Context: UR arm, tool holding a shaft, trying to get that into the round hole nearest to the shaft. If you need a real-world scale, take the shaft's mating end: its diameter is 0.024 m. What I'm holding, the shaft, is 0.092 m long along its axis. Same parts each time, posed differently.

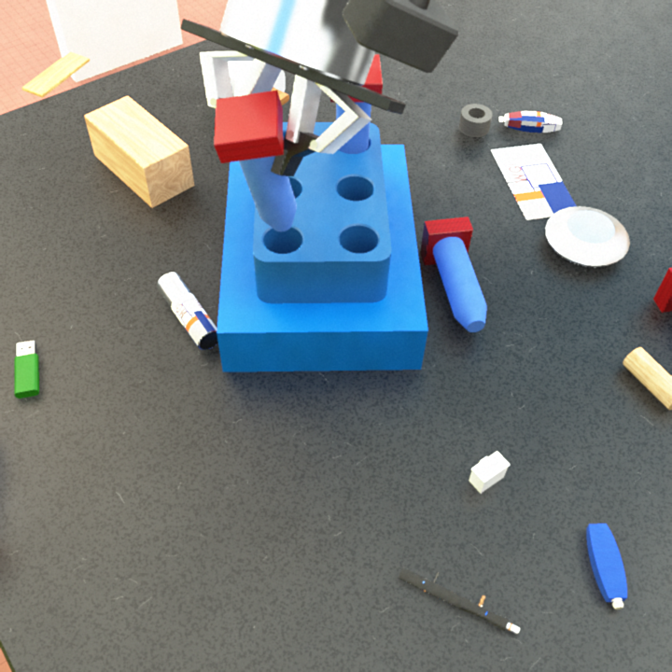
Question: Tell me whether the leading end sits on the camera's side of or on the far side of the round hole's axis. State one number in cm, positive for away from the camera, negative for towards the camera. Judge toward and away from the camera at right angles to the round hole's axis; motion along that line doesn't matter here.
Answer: -0.27
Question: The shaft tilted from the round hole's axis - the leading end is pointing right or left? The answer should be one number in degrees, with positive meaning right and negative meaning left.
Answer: 10.6
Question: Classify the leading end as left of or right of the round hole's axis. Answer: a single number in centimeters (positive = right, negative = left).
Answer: 0.01
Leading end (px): [282, 223]
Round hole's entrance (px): [283, 238]
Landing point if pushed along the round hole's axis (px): [283, 241]
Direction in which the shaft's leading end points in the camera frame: [0.15, 0.49, 0.86]

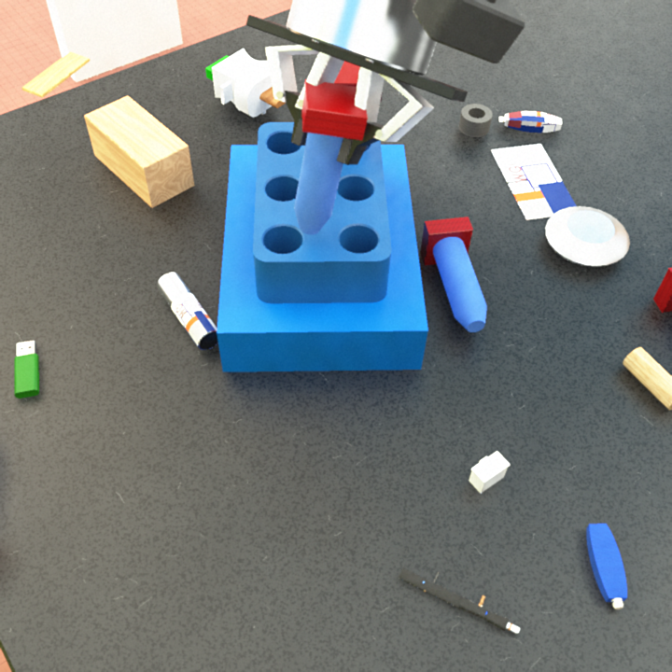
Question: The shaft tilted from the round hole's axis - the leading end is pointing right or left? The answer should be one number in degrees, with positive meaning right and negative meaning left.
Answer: -9.8
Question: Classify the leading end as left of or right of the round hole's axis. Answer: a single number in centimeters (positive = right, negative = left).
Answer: 1.70
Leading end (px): [309, 228]
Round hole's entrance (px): [283, 238]
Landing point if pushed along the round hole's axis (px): [309, 238]
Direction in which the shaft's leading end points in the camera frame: [-0.19, 0.70, 0.69]

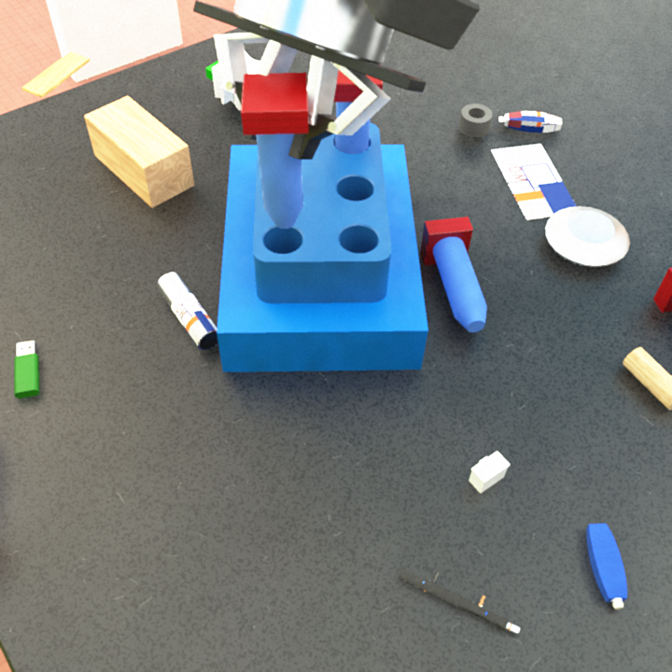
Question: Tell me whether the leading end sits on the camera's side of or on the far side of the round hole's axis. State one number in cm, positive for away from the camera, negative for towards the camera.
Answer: -1.17
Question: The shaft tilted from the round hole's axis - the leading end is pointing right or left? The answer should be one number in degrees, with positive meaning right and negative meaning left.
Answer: 1.6
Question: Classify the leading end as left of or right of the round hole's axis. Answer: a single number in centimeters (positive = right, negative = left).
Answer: 0.16
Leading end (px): [284, 221]
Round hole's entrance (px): [283, 238]
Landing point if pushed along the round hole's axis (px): [286, 251]
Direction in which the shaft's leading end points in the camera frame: [0.01, 0.62, 0.78]

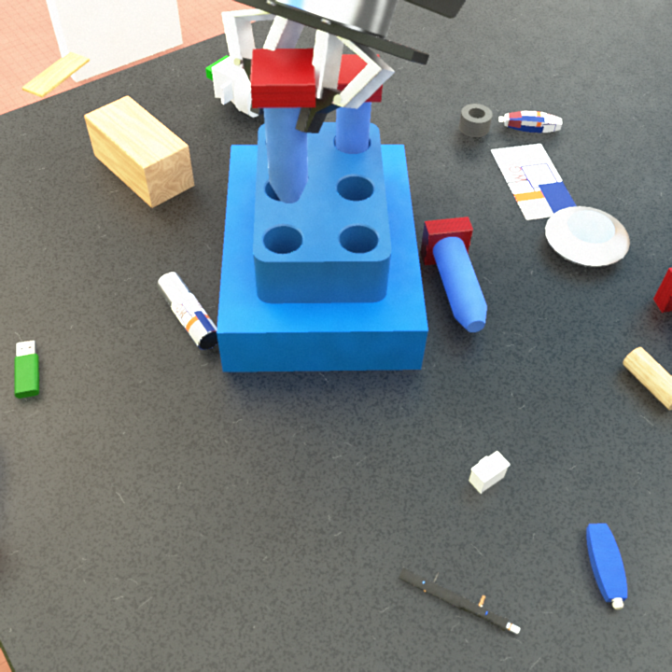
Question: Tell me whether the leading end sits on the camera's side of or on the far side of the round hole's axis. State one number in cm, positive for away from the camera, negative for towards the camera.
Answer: 0.76
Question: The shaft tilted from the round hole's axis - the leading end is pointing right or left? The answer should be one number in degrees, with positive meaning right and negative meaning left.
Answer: 0.8
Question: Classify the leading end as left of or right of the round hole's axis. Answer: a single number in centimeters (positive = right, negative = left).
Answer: 0.51
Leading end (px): [289, 196]
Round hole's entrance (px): [283, 238]
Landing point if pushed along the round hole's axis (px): [290, 230]
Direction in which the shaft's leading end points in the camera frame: [-0.01, 0.62, 0.78]
